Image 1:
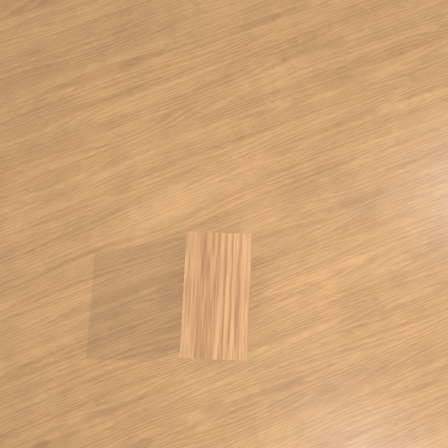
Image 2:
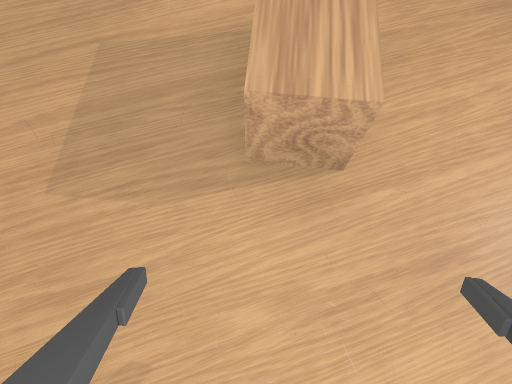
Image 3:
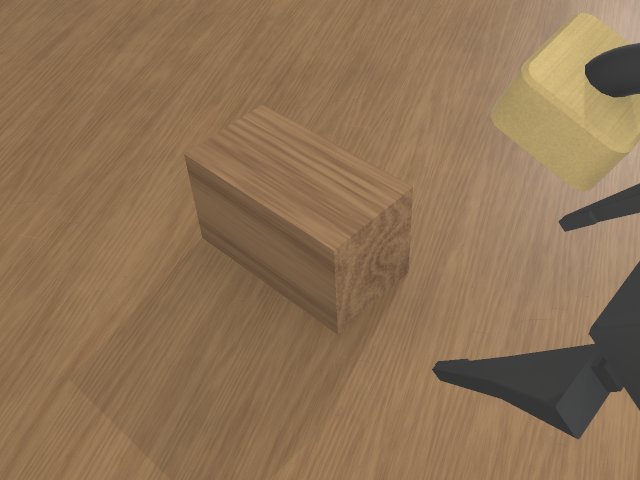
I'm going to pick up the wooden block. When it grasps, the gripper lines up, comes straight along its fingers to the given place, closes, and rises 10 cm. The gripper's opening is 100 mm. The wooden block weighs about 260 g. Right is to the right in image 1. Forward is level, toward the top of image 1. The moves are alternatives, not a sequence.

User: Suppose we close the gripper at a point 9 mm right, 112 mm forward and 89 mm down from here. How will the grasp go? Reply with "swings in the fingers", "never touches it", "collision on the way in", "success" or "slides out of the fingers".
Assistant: collision on the way in

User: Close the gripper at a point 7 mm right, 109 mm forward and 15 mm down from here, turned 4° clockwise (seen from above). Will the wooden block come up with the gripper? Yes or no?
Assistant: Yes

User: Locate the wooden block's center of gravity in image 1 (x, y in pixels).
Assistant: (217, 289)

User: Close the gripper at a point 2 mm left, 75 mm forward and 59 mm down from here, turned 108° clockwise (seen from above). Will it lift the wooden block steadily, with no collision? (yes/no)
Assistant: no

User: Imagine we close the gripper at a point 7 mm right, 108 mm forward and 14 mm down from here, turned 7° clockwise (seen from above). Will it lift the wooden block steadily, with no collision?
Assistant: Yes

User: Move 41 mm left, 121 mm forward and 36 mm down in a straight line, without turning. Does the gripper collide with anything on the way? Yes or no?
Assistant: Yes

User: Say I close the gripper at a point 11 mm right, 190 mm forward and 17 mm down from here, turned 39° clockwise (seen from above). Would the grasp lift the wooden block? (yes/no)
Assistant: no

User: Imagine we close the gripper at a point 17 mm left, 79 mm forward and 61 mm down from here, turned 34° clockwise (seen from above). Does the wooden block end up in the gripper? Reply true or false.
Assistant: false

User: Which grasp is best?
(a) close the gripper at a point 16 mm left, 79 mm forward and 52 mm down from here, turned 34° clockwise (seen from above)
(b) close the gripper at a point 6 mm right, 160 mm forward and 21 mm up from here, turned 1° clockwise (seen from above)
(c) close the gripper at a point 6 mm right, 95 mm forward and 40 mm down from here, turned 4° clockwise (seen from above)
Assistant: (c)

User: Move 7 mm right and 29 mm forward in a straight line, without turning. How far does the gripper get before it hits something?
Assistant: All the way
